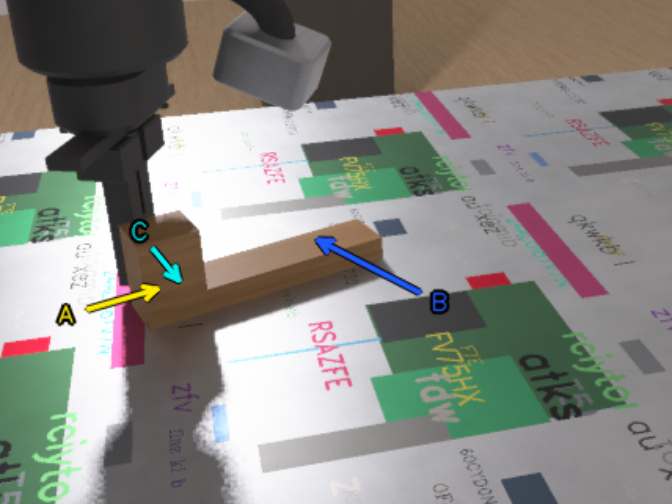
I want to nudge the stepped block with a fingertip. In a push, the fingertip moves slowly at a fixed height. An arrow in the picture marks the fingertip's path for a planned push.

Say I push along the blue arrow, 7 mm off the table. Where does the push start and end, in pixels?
From (418, 292) to (318, 240)

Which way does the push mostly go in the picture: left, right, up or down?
left

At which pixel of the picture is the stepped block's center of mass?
(226, 265)

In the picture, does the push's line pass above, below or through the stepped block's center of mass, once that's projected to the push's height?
Above it

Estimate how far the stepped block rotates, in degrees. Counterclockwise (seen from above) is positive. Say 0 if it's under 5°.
25
